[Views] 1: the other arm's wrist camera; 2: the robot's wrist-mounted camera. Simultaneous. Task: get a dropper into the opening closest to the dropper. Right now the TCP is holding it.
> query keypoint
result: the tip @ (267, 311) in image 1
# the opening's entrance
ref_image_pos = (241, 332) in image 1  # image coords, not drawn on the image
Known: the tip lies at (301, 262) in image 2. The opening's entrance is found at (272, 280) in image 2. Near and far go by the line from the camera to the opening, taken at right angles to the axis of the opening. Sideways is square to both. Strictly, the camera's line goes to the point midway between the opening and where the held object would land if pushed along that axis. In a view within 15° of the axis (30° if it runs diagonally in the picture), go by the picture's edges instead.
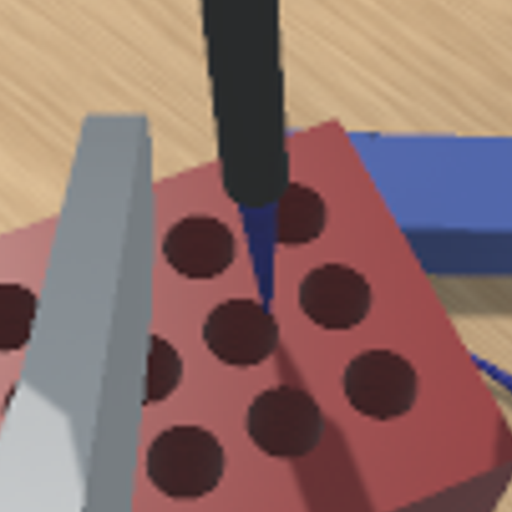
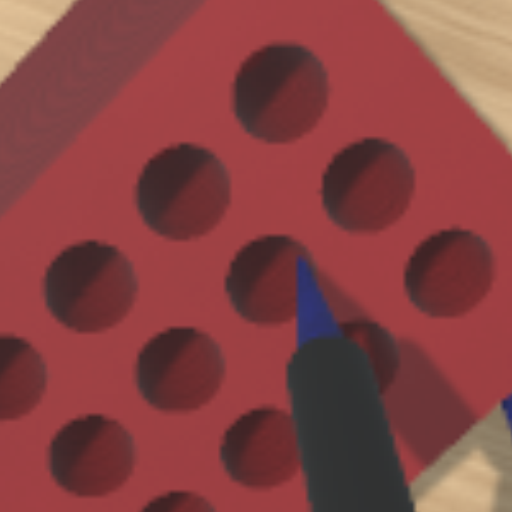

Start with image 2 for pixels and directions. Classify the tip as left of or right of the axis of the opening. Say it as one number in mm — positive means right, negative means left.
+4.2

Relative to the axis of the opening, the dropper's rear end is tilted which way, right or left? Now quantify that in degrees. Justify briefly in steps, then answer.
Tip at (301, 262)
50 mm back along its center line: (341, 428)
If it were straight, that would be at (404, 424)
The difference has a component of 55.3 px left
At about 10.47 px/mm, that's 55.3 / 10.47 = 5.3 mm
Its rear end leans asin(5.3 / 50) = 6° that way, so its tip points right
Answer: Left, 6°
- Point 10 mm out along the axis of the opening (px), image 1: (245, 302)
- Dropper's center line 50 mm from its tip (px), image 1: (250, 119)
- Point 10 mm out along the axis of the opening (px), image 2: (287, 308)
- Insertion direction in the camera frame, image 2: [-0.11, -0.51, 0.85]
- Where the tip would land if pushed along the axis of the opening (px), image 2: (296, 254)
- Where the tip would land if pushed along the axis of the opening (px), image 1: (266, 320)
